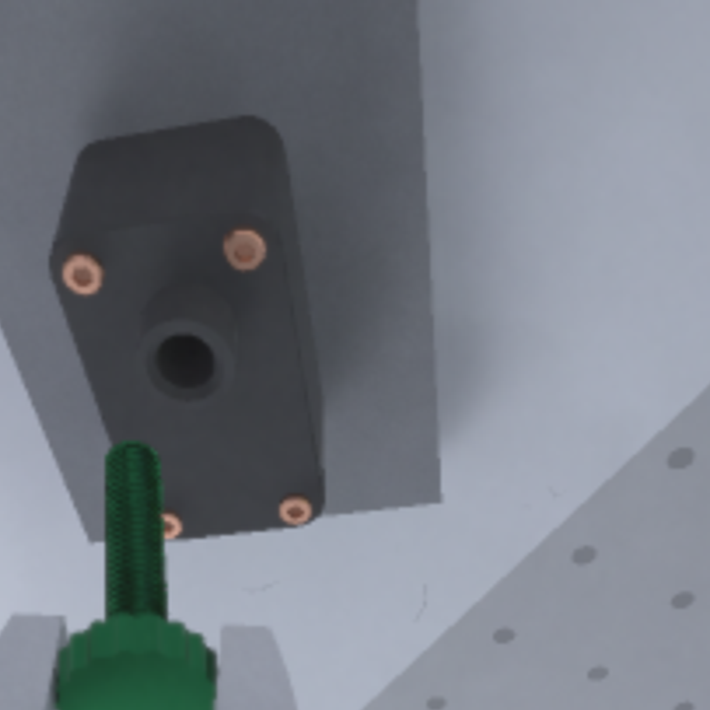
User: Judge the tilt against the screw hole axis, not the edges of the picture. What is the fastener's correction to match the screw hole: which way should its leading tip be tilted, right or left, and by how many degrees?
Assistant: Right, 7 degrees

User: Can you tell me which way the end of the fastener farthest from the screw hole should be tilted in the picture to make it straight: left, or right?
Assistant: Left

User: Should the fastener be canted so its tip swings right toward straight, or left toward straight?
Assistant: Right

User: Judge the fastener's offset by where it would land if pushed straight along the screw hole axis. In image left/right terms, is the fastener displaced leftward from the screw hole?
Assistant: Yes

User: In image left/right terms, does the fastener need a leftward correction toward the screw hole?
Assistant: No
